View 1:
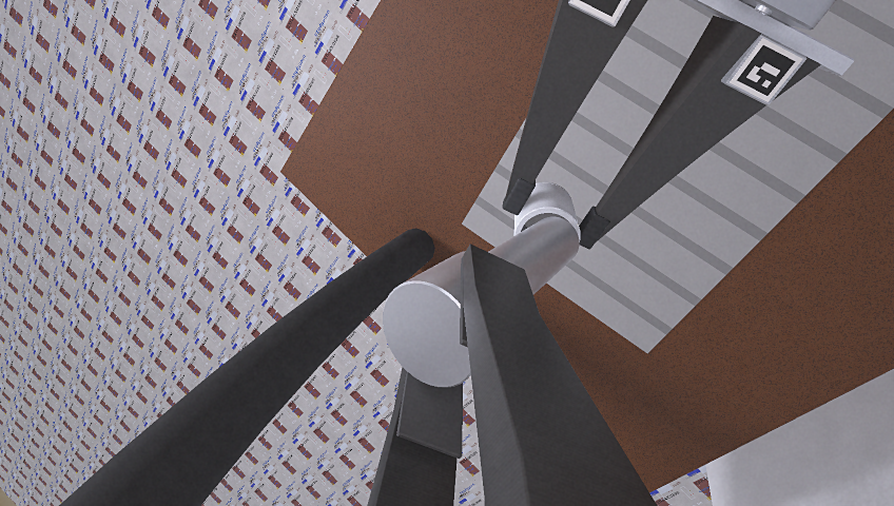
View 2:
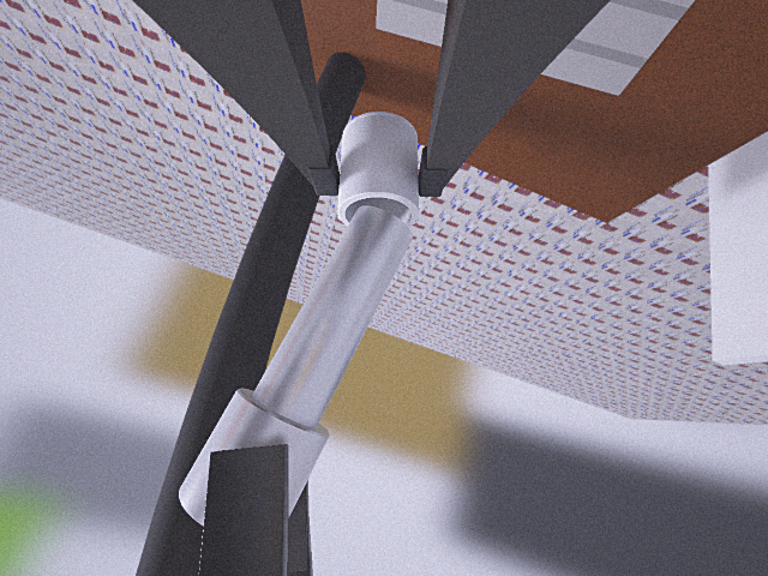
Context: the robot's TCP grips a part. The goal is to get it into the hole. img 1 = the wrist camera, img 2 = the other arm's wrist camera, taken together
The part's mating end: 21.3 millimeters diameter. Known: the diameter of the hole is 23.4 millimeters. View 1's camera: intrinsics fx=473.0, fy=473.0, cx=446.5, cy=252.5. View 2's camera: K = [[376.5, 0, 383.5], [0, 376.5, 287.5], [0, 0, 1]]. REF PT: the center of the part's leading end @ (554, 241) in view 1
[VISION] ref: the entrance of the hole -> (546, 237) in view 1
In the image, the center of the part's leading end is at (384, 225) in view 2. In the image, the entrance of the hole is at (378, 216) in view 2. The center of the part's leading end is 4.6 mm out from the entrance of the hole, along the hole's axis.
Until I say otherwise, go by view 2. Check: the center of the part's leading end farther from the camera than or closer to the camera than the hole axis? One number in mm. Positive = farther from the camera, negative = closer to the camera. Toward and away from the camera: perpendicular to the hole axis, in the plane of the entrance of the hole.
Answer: -2
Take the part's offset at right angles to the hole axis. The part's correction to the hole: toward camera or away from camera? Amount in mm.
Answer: Away from camera, 2 mm.
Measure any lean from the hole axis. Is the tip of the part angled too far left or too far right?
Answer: Too far right
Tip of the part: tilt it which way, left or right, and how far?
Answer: 25° to the left
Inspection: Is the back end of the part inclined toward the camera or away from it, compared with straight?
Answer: The back end is inclined 4° away from the camera.
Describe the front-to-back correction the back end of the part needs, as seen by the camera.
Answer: Leaning toward the camera
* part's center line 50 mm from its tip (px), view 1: (503, 279)
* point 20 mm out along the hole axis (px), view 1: (549, 259)
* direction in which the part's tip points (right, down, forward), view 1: [0.53, -0.28, 0.80]
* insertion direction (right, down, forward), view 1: [0.14, -0.46, 0.88]
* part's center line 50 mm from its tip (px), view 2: (313, 358)
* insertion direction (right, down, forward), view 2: [0.02, -0.94, 0.34]
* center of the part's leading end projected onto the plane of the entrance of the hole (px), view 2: (384, 213)
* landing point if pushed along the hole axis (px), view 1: (553, 236)
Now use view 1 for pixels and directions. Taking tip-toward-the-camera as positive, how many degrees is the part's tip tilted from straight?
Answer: -13 degrees
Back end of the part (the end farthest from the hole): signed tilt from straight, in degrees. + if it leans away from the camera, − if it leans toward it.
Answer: -13°
